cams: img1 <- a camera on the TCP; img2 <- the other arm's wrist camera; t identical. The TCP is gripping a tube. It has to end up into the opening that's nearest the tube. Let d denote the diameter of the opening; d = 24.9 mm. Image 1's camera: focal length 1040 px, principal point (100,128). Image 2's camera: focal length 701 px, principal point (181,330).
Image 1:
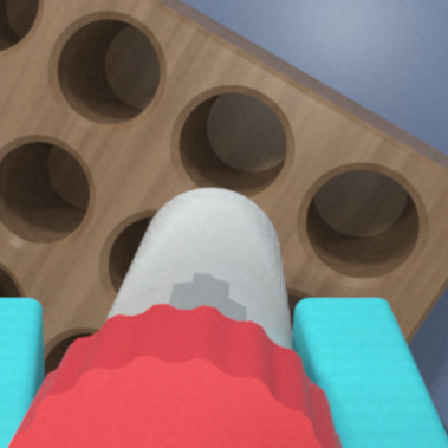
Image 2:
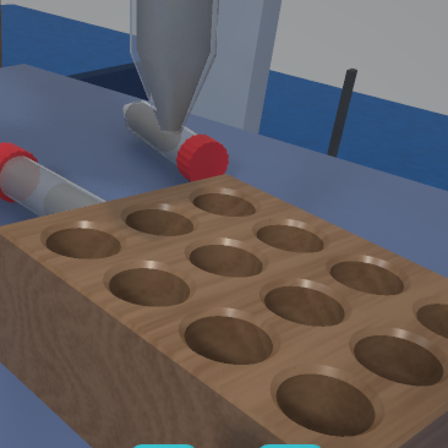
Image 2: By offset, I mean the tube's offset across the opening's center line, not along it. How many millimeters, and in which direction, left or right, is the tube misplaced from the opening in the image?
2 mm, right
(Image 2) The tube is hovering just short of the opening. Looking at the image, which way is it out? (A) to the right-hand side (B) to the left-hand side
A
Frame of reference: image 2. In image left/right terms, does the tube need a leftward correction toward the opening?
Yes
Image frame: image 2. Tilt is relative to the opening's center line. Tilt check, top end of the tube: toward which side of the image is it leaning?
Left
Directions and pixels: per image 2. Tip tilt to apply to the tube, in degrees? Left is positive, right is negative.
+5°
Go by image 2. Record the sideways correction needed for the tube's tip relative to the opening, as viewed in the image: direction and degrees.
Left, 5°
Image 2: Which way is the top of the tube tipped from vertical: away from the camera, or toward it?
away
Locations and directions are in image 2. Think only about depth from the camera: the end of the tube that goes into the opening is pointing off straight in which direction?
Toward the camera
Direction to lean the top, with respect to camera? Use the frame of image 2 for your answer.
Toward the camera.
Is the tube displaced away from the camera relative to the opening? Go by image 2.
Yes
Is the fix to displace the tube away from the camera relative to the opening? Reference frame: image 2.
No
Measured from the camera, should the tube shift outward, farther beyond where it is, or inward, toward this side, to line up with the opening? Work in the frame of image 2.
Inward
